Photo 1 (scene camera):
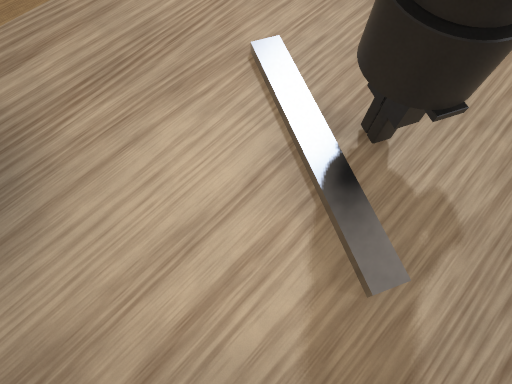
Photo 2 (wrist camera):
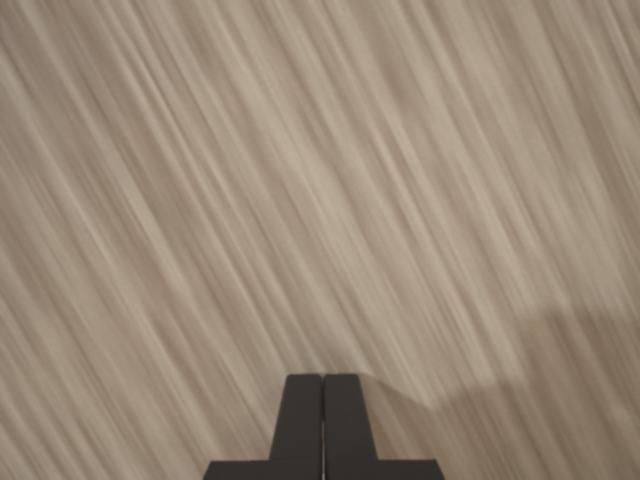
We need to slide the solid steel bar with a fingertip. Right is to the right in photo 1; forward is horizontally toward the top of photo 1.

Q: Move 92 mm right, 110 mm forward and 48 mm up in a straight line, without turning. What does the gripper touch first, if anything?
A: Nothing
